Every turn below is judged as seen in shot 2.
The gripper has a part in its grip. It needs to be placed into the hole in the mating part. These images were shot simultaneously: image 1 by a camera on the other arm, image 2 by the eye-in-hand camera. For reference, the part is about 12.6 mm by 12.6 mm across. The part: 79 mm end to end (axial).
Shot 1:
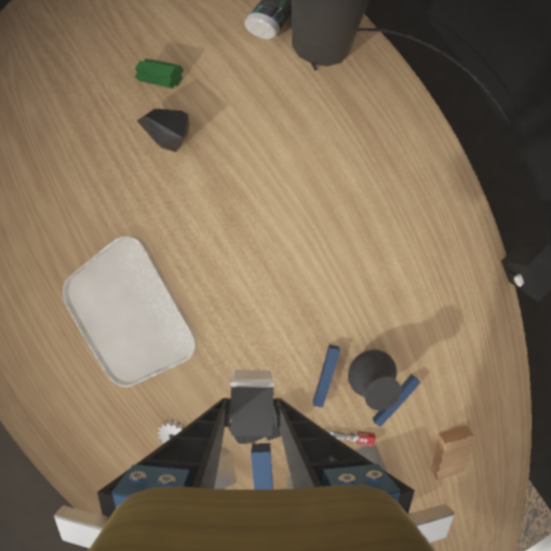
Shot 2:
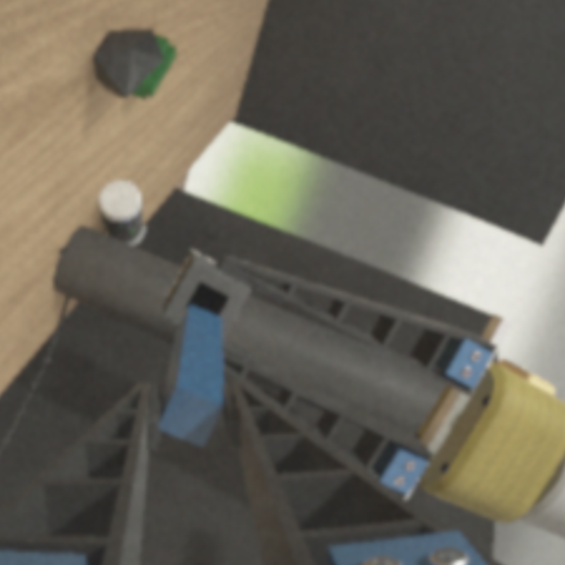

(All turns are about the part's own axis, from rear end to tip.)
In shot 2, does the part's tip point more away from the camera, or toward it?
away

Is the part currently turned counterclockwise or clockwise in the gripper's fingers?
clockwise
